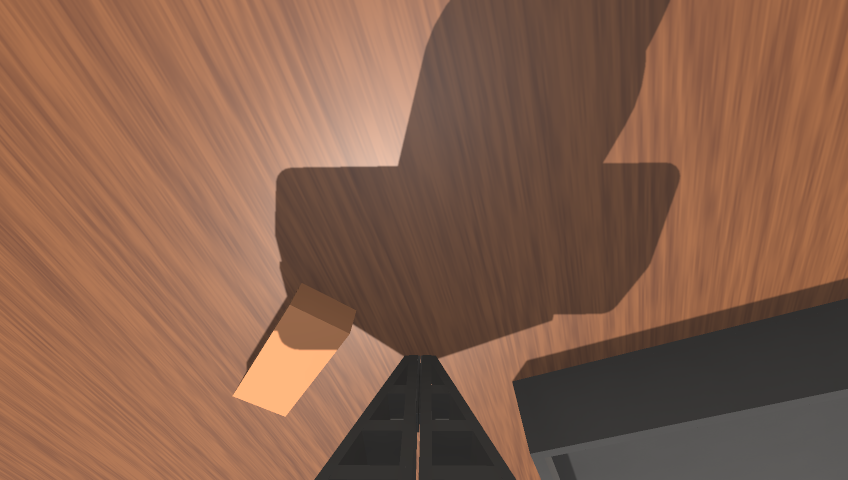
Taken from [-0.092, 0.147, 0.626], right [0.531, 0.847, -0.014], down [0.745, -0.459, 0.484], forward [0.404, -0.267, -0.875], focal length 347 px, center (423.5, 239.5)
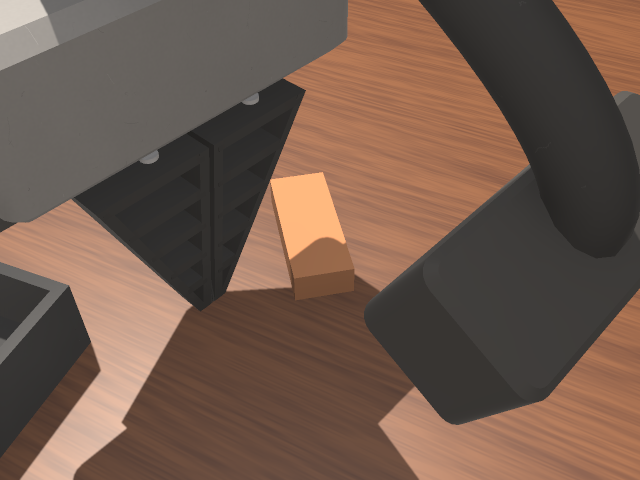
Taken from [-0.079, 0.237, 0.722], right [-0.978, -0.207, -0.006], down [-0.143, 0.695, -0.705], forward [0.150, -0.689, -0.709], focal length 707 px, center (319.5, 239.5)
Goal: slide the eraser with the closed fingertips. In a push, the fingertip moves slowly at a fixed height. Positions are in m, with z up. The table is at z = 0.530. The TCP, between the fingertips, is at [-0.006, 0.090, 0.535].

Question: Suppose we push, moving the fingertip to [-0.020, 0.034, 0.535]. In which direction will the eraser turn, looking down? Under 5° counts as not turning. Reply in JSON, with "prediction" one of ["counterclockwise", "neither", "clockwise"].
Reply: {"prediction": "clockwise"}

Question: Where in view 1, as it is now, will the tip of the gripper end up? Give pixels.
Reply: [281, 393]

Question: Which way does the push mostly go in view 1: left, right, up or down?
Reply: left

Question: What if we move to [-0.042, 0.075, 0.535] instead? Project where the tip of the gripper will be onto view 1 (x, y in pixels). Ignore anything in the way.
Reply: [324, 316]
